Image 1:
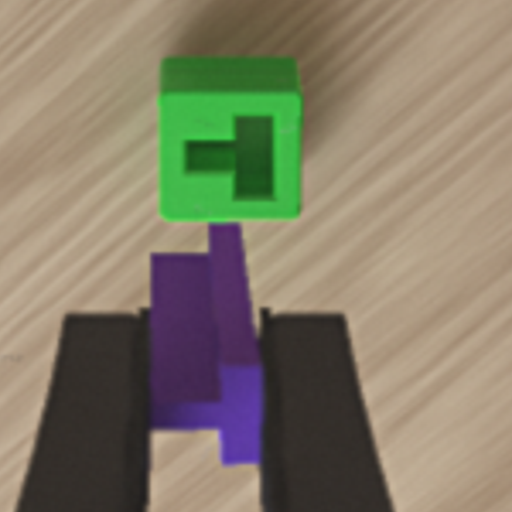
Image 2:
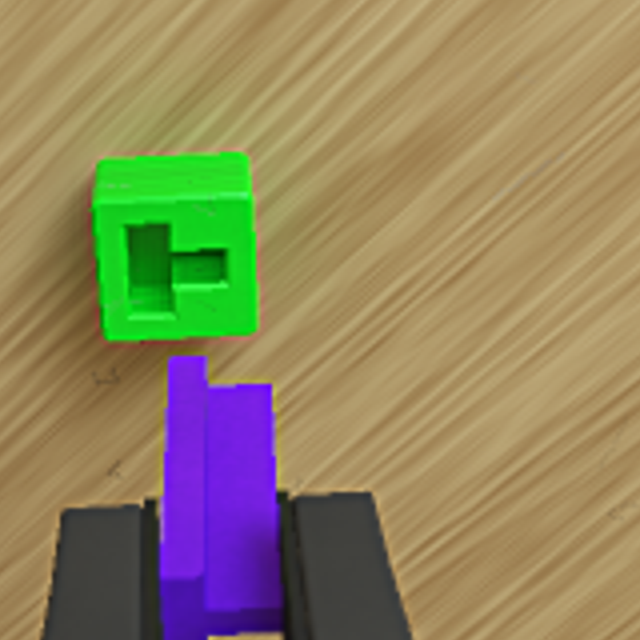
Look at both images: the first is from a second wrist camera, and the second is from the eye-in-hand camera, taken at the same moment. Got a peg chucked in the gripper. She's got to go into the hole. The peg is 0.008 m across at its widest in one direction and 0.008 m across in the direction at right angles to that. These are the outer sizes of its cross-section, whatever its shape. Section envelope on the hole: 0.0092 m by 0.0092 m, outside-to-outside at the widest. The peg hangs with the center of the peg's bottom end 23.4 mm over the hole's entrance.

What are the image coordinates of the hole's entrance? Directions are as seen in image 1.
(230, 157)
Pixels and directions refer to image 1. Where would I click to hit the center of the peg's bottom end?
(195, 264)
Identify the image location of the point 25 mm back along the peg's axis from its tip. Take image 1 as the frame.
(204, 402)
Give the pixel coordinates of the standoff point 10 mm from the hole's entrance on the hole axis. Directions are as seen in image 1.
(232, 199)
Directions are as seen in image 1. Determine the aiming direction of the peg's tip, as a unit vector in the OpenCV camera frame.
[-0.03, -0.26, 0.96]
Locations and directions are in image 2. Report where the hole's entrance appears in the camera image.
(176, 270)
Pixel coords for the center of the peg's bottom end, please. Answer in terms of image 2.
(222, 397)
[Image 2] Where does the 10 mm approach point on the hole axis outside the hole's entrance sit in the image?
(176, 321)
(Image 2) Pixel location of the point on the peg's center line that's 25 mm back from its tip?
(222, 601)
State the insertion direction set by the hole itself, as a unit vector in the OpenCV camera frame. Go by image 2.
[-0.04, -0.46, 0.89]
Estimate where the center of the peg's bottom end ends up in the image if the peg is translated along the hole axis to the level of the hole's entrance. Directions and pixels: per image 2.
(216, 268)
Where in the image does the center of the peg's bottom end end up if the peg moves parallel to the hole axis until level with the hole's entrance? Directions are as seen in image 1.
(194, 157)
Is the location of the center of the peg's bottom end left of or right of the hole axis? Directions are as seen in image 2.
Right
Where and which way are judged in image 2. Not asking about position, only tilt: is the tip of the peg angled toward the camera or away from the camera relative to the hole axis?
Toward
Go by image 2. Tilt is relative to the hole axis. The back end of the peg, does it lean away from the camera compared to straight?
Yes
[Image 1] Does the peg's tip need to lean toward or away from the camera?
It needs to lean toward the camera.
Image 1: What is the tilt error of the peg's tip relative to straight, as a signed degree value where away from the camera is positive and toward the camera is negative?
+3°
